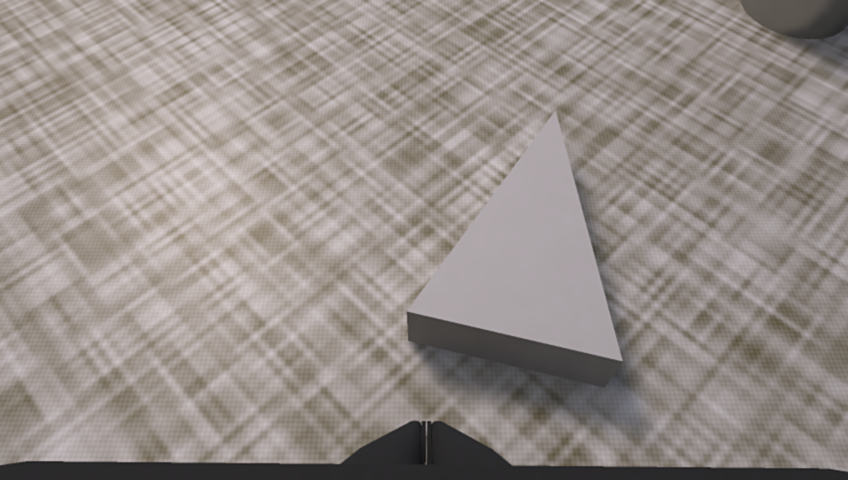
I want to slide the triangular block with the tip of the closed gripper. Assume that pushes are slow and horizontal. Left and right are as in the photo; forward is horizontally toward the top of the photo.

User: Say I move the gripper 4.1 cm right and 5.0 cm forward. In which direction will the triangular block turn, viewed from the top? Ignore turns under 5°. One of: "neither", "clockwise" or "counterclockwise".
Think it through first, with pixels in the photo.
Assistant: The push goes from [426, 452] to [567, 278].
In the photo, it goes mostly up.
The center of mass is at [524, 264]. Projected to the push's height, it's at [526, 255].
The push's line passes right of the center of mass.
Pushing up, right of the center of mass, turns it counterclockwise.
Answer: counterclockwise

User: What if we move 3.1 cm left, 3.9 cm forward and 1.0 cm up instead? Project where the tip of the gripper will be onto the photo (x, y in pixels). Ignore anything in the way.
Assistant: [310, 293]

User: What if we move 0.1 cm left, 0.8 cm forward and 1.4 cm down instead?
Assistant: [420, 436]
